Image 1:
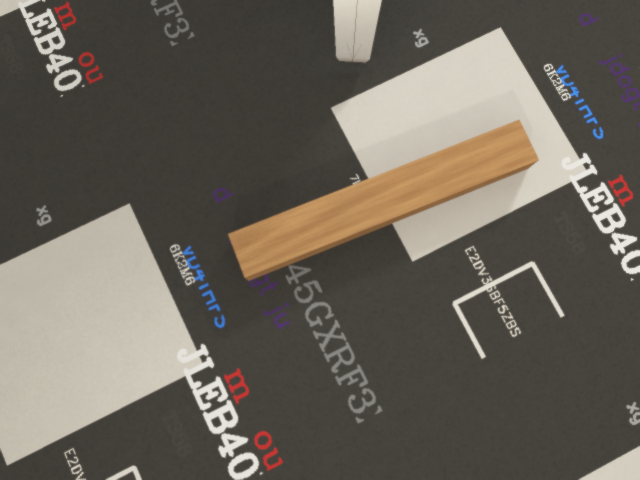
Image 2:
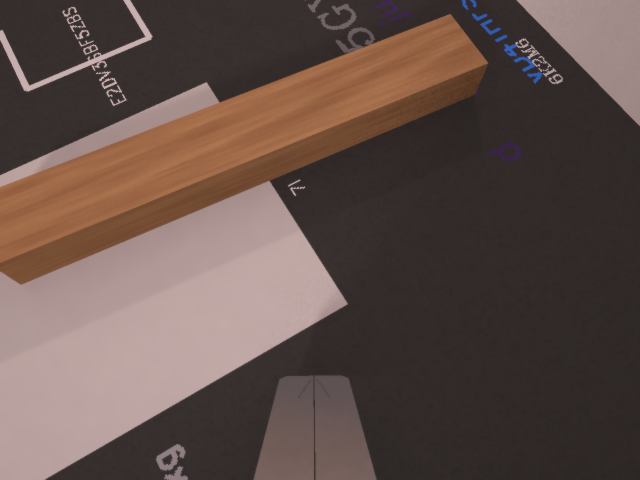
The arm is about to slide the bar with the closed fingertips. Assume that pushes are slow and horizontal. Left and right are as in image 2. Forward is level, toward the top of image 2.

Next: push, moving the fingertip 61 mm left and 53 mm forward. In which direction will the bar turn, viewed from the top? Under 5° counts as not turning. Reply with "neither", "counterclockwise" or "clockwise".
clockwise
